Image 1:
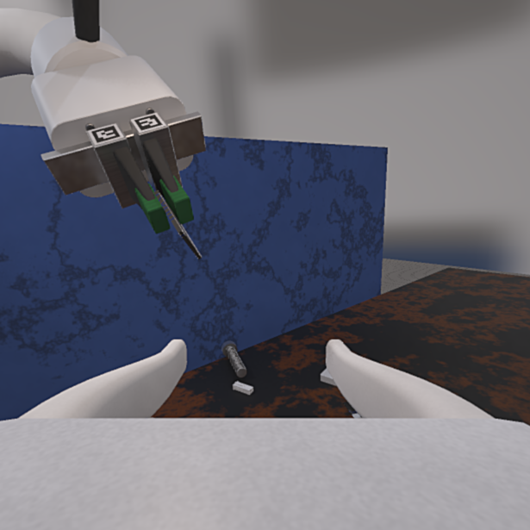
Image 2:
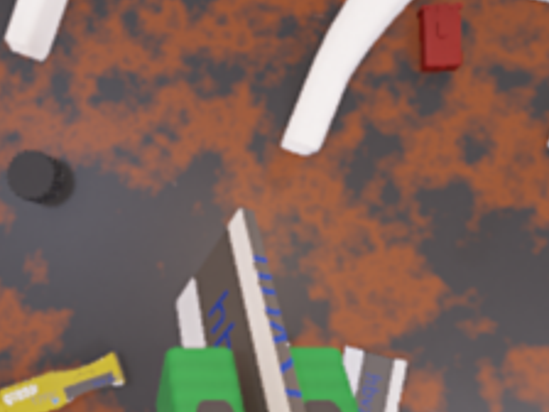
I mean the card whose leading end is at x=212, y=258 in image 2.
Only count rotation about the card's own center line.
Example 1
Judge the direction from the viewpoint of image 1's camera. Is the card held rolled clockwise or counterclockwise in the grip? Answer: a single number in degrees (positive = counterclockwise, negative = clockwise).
16
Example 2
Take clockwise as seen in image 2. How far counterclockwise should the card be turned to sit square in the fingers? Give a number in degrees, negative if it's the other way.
16
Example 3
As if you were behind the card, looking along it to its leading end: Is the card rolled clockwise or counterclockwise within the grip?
Clockwise
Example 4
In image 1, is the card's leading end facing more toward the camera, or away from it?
Toward
